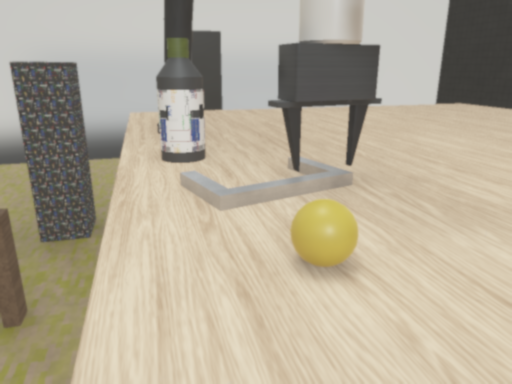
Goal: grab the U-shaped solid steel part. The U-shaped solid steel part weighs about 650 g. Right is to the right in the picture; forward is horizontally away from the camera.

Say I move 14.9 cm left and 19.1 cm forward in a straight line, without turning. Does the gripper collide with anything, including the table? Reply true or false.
true
